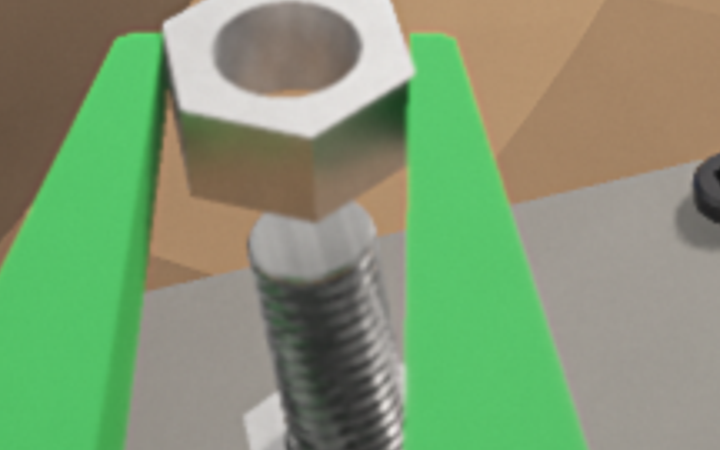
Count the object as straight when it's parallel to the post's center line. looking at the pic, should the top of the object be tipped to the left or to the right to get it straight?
left
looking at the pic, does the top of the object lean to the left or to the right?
right
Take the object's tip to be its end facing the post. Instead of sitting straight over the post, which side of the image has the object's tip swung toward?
Left
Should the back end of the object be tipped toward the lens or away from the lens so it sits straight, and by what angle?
Away from the lens, 4°
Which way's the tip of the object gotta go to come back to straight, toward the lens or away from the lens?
Toward
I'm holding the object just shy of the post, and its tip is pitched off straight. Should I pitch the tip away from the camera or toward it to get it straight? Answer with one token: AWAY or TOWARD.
TOWARD
